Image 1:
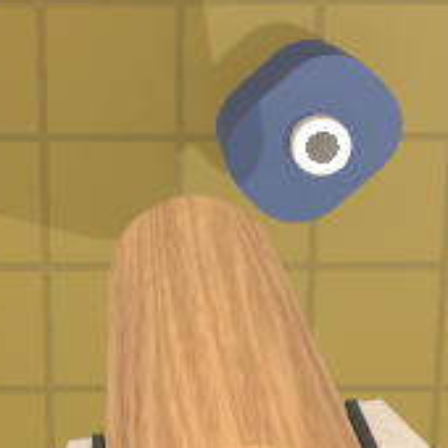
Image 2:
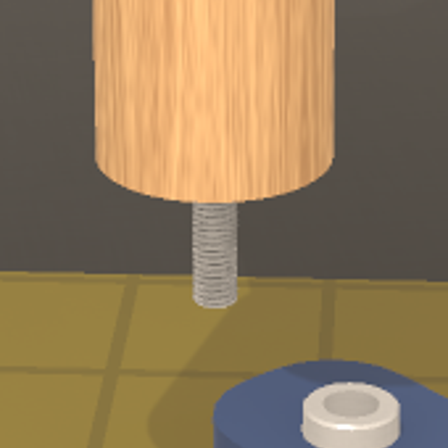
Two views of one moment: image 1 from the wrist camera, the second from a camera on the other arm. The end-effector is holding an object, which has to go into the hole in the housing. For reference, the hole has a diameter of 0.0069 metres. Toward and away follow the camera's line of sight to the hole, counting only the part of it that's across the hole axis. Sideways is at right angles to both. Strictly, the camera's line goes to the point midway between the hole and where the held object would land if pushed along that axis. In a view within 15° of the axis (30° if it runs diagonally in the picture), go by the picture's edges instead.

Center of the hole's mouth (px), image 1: x=322, y=147
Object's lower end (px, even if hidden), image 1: x=186, y=236
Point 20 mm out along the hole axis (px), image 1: x=346, y=176
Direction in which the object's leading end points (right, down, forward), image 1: [-0.01, -0.17, 0.98]
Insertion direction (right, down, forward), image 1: [0.00, -0.18, 0.98]
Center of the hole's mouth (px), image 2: x=351, y=403
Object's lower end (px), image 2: x=215, y=298
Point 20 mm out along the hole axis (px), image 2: x=354, y=253
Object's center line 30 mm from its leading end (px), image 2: x=214, y=85
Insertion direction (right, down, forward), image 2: [-0.01, 0.92, 0.40]
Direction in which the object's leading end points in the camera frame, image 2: [-0.01, 0.91, 0.41]
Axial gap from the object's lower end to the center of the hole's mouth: 1 mm
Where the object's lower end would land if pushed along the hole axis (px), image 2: x=215, y=303
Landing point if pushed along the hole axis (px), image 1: x=185, y=235
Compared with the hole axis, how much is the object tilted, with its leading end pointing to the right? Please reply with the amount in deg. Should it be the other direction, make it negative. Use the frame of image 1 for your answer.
-1
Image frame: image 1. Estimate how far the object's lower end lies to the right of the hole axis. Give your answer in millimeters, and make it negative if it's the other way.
-32
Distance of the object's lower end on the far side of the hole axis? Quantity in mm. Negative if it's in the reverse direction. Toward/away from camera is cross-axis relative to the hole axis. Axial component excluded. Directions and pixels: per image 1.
+6
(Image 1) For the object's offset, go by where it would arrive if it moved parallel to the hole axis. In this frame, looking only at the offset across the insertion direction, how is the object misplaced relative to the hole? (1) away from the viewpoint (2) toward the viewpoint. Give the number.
1
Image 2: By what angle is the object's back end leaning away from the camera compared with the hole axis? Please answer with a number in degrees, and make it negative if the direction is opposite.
-1
